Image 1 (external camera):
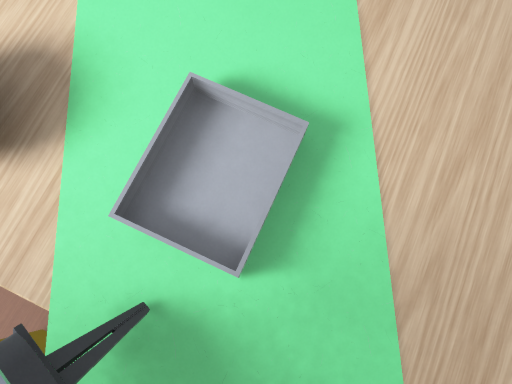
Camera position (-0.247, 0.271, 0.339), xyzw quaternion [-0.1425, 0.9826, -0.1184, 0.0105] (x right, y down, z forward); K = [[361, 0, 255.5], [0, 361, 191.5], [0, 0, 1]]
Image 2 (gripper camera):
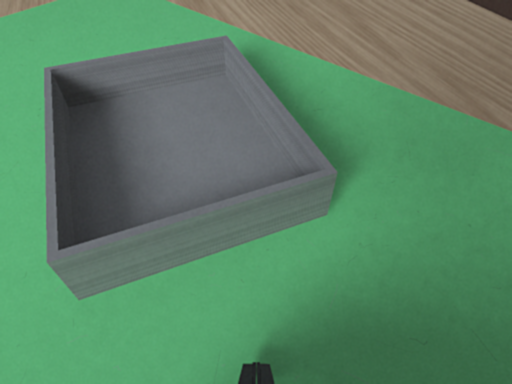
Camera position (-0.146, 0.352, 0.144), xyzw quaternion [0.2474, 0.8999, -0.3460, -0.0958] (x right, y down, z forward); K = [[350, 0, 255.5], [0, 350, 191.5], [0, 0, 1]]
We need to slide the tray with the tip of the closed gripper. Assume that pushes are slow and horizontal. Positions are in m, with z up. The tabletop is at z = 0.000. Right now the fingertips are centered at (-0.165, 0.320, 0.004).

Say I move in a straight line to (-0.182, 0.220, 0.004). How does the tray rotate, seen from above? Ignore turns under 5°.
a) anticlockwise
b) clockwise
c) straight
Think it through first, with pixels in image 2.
The push goes from (256, 371) to (190, 184).
In image 2, it goes mostly up.
The center of mass is at (173, 142). Projected to the push's height, it's at (174, 149).
The push's line passes through the center of mass.
Pushing up, through the center of mass, slides it with almost no turn.
Answer: c
